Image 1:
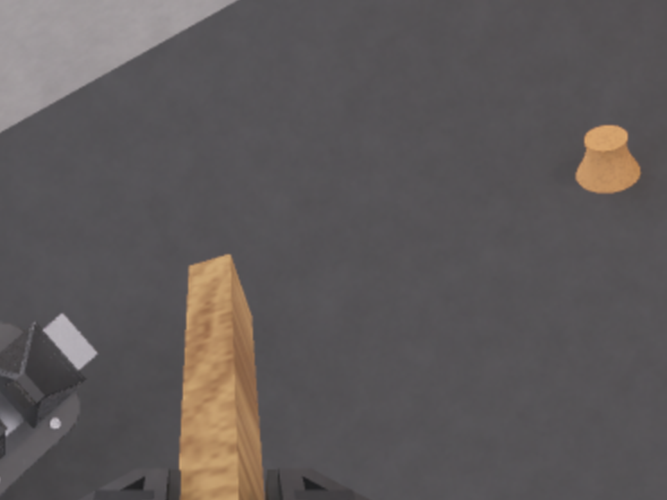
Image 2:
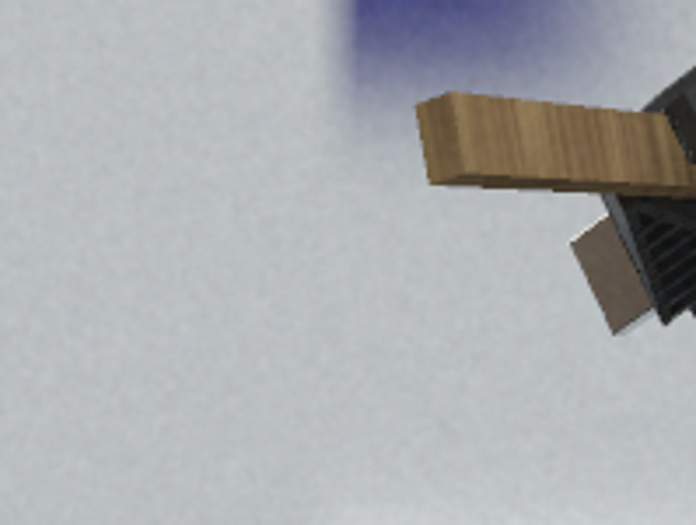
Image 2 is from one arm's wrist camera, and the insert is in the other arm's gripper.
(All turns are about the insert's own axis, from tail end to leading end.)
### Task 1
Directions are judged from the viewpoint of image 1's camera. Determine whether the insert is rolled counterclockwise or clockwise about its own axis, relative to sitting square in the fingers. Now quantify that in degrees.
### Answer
18° counterclockwise

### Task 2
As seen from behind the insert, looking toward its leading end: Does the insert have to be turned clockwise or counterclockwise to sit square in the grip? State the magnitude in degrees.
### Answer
18° clockwise

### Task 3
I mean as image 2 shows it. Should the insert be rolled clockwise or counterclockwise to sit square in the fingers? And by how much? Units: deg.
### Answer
18° counterclockwise
